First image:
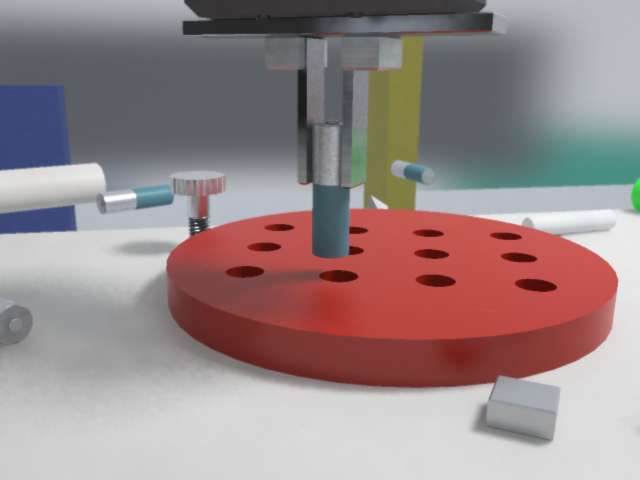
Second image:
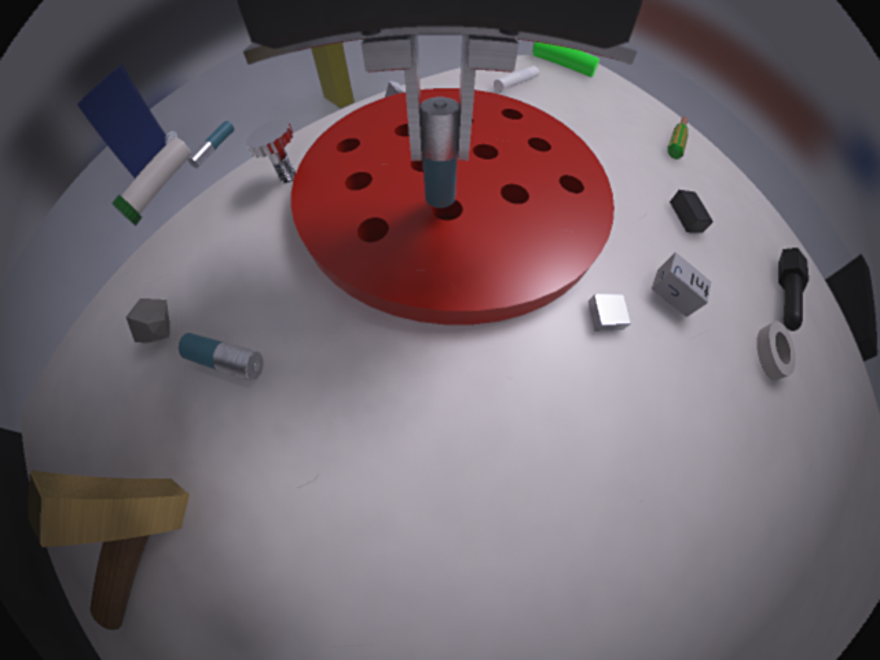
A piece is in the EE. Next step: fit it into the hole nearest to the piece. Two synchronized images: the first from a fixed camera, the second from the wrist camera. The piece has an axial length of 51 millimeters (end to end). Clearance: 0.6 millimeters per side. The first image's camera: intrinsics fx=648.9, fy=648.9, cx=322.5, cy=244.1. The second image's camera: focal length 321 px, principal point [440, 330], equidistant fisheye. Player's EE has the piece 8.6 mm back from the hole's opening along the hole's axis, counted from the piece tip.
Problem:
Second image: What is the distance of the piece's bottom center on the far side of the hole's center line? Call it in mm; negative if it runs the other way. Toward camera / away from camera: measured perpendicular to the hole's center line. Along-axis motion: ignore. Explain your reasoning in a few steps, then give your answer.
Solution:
The second image: bottom at [439, 197], hole at [447, 208]
The first image: bottom at [330, 253], hole at [338, 276]
Let g be the gap along the axis, d the offset away from the second image's camera, and s the offset to the right in the second image
s ≈ -3.6 mm
In the second image it looks 5.4 mm out along the axis: 0.67 g + 0.74 d + 0.01 s = 5.4
In the first image it looks 8.5 mm out along the axis: 0.95 g + 0.28 d - 0.13 s = 8.5
Solving: g = 8.6 mm, d = -0.4 mm
Answer: -0.4
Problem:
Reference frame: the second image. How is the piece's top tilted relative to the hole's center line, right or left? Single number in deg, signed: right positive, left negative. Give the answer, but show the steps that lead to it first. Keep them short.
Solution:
Bottom at [439, 197]
50 mm back along its center line: [439, 105]
If it were straight, that would be at [439, 105]
The difference has a component of 0.0 px right
At about 2.84 px/mm, that's 0.0 / 2.84 = 0.0 mm
Its top leans asin(0.0 / 50) = 0° that way
Answer: 0
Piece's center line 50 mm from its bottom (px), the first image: [332, 123]
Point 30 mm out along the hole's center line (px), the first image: [339, 200]
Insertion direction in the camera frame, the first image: [-0.01, 0.96, 0.26]
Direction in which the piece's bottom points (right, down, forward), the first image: [-0.01, 0.96, 0.26]
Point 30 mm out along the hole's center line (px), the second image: [448, 162]
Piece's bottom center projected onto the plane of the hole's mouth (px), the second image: [439, 209]
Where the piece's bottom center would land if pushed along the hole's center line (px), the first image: [330, 274]
